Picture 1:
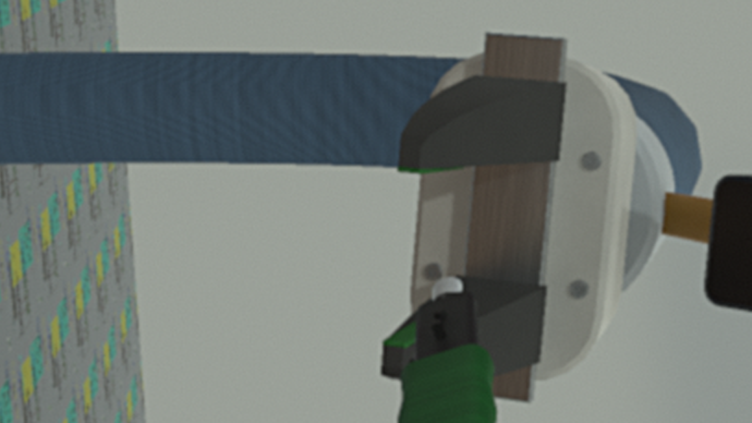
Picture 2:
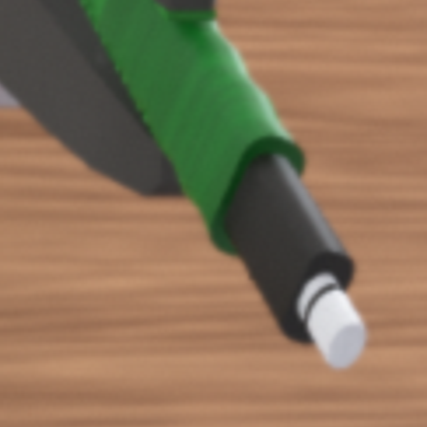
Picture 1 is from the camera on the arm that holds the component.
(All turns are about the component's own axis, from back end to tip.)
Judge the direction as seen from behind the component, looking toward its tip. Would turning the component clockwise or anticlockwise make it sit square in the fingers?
Clockwise
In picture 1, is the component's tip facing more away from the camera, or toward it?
Away
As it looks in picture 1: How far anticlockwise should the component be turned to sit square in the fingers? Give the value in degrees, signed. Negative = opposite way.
-20
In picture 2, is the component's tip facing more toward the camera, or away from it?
Toward
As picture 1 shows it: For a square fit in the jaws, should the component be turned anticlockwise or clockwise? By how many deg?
20° clockwise
